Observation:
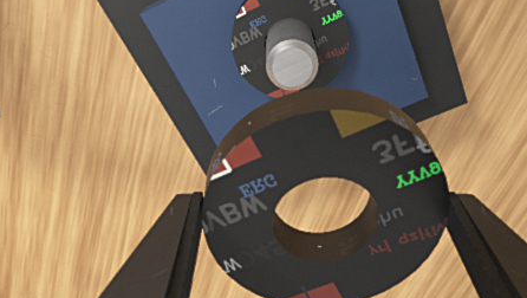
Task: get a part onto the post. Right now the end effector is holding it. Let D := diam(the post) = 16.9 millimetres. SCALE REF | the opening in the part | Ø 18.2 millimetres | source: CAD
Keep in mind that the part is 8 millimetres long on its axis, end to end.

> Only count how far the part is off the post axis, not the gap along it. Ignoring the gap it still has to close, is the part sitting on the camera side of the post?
Yes
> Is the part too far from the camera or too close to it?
Too close to the camera, by 3.9 mm.
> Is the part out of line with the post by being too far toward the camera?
Yes
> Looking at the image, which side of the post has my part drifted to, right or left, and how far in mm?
Right, 3.0 mm
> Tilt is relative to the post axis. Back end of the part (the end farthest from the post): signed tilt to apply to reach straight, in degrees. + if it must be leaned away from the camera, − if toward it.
-3°
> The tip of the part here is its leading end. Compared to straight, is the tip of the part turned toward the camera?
Yes
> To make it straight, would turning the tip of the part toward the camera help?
No
